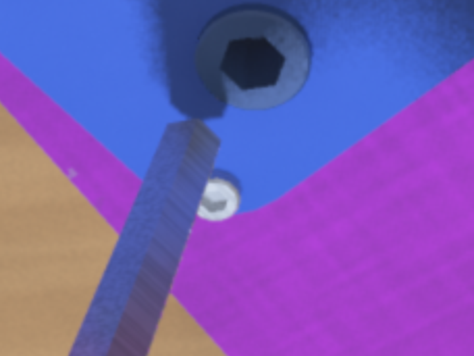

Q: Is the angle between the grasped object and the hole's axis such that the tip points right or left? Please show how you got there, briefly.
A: Tip at (191, 143)
30 mm back along its center line: (121, 325)
If it were straight, that would be at (148, 346)
The difference has a component of 30.4 px left
At about 11.3 px/mm, that's 30.4 / 11.3 = 2.7 mm
Its back end leans asin(2.7 / 30) = 5° that way, so its tip points right
Answer: Right
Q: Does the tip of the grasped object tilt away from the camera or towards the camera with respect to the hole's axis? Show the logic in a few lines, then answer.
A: If it were straight, the grasped object would be seen about 37° from end-on
It's seen about 34° from end-on
Its back end leans 37 - 34 = 3° towards the camera, so its tip points away from the camera
Answer: Away
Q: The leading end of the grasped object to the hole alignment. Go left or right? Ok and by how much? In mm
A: Right, 5.0 mm
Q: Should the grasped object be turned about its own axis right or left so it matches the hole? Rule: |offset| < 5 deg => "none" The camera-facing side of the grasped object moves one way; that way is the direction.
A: none
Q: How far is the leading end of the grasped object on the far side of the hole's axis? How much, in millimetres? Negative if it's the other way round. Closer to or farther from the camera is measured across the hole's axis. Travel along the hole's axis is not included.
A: +8.3
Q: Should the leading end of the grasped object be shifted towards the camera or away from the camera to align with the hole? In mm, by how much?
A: Towards, 8.3 mm
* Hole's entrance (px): (252, 63)
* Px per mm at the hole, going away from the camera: 7.7
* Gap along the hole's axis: 4.7 mm
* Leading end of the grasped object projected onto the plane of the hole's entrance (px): (196, 117)
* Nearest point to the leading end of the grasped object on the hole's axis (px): (248, 87)
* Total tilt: 6 deg
